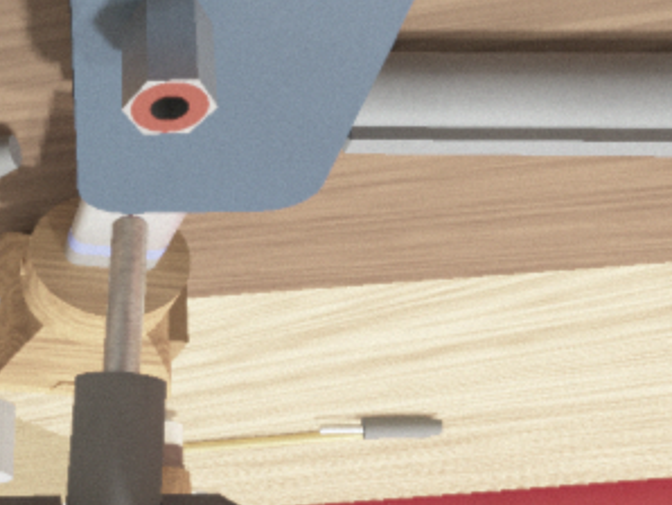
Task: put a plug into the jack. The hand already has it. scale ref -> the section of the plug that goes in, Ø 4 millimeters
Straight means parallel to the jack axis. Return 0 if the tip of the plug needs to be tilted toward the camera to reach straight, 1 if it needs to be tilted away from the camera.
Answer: 1
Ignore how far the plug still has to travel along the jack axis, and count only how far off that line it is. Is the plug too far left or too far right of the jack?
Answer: left
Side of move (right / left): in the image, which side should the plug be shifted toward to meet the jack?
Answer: Right
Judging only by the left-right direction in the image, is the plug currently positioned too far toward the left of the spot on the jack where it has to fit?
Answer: Yes
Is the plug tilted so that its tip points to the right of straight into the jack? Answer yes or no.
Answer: yes
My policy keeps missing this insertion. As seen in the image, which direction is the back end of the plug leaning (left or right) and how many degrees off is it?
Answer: Left, 4 degrees
